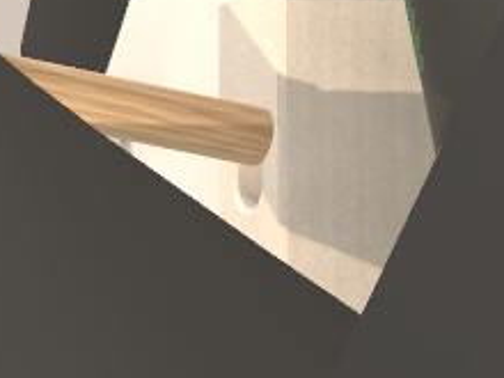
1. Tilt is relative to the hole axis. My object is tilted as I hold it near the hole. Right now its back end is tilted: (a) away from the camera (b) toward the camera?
b
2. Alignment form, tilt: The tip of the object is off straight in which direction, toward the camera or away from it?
The tip is off straight by 3° away from the camera.
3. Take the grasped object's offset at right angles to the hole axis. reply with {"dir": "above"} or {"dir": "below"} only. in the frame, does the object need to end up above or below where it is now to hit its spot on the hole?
{"dir": "below"}
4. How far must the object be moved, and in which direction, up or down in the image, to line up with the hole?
6.4 mm down
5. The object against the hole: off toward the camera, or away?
toward the camera
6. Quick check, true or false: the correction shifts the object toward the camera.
False
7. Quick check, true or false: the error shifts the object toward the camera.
True
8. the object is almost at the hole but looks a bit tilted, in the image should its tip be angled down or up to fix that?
its tip should be angled up.
